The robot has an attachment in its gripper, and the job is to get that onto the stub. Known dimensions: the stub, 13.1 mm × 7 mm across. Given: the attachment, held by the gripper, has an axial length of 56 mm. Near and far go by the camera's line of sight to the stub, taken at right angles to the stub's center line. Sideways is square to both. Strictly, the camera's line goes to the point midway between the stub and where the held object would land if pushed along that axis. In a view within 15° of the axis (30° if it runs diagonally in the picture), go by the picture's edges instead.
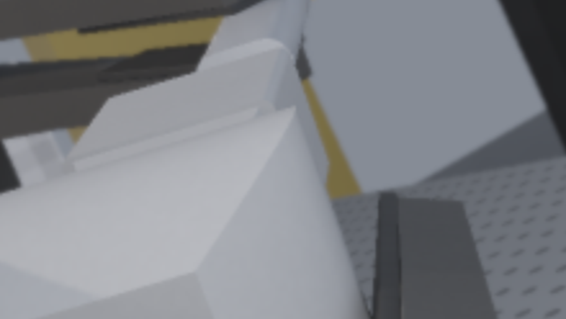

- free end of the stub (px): (244, 71)
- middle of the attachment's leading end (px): (219, 134)
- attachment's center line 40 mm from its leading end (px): (159, 279)
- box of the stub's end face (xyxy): [196, 39, 293, 103]
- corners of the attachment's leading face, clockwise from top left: (103, 99), (287, 43), (331, 168), (152, 222)
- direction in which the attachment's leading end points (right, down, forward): [-0.07, -0.31, 0.95]
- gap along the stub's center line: 25.8 mm
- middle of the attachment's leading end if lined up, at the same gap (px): (223, 128)
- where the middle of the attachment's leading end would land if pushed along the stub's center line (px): (241, 76)
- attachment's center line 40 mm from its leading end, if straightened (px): (164, 273)
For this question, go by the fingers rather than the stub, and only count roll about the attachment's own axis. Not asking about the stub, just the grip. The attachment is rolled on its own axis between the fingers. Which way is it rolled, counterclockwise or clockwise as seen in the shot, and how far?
Counterclockwise, 21°
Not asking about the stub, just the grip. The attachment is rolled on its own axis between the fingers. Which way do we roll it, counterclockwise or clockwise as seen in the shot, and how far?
Clockwise, 21°
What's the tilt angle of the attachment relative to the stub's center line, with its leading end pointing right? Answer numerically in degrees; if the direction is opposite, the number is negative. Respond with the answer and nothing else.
0
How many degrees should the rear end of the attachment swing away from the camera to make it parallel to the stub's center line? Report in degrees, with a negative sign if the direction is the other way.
-1
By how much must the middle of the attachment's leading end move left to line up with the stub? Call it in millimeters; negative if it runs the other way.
-0.2
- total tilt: 1°
